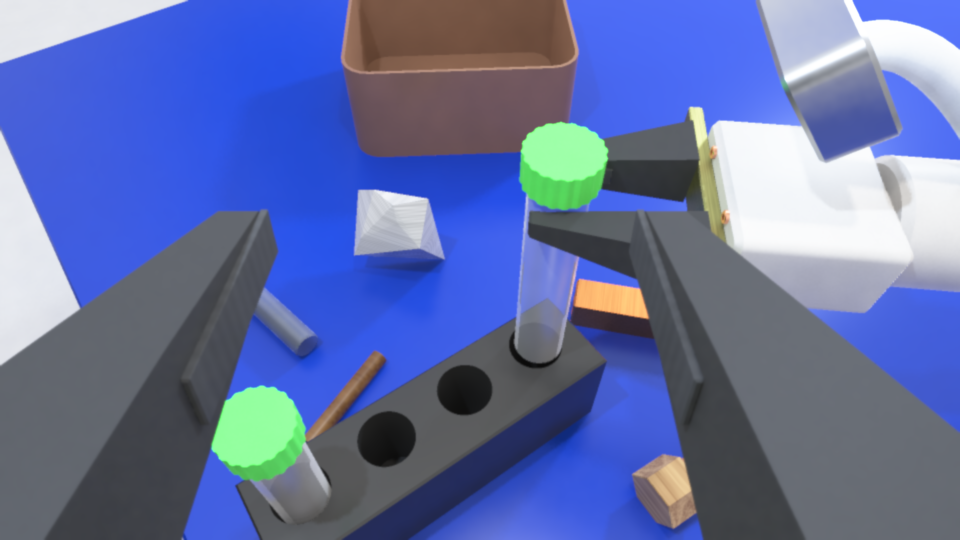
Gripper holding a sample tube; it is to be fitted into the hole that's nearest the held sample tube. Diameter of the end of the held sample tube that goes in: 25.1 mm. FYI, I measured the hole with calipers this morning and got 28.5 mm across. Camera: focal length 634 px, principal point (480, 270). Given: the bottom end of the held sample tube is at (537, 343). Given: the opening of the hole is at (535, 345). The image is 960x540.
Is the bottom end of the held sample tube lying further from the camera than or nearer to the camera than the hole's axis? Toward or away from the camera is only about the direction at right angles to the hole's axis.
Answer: Further
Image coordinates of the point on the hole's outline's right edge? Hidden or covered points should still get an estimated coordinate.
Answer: (561, 348)
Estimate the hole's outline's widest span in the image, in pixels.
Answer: 53
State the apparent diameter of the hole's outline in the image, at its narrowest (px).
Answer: 46
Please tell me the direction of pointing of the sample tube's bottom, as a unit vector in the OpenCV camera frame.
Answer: [0.00, 0.61, 0.79]
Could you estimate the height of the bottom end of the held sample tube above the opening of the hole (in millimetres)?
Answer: 0.2
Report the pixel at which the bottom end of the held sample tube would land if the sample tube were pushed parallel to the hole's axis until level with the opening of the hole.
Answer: (537, 343)
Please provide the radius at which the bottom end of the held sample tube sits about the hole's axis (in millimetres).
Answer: 1.8
